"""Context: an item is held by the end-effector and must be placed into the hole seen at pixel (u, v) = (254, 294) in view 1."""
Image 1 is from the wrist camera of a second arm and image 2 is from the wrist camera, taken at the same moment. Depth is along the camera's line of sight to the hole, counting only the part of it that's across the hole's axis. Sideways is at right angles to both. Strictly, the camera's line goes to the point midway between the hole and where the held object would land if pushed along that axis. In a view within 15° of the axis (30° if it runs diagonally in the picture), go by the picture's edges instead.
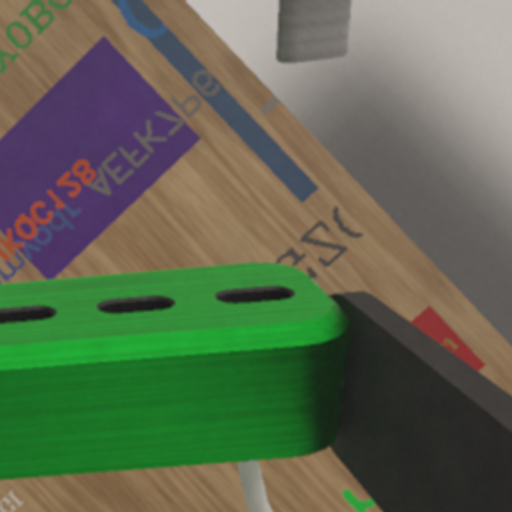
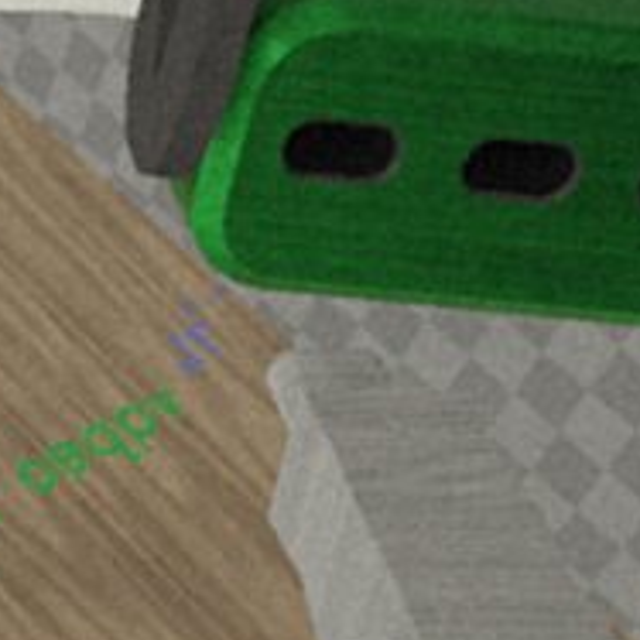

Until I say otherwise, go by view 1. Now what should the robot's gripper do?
Twist the item 5 deg clockwise, as seen from its tail end. Move the item 4.6 mm left and 7.2 mm toward the camera. Then slide it straight in.
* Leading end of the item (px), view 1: (311,58)
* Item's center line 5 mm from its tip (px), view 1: (314,13)
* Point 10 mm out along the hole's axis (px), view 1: (259,217)
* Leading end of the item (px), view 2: (324,370)
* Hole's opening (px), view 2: (341,152)
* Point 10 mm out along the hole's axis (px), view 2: (374,205)
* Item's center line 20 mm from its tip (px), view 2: (403,529)
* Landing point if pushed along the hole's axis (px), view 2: (242,208)
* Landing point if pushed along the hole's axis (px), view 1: (294,274)
